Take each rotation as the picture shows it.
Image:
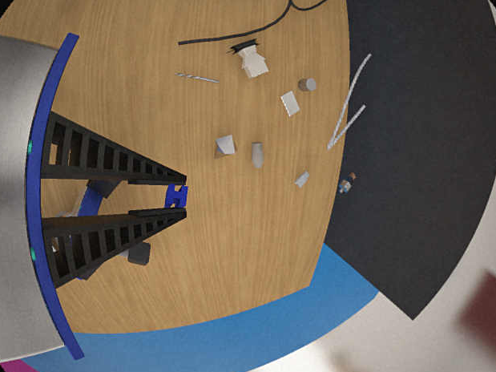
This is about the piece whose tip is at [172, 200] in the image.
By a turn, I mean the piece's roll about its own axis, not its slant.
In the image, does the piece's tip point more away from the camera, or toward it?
away
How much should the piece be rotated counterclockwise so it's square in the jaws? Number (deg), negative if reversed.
9
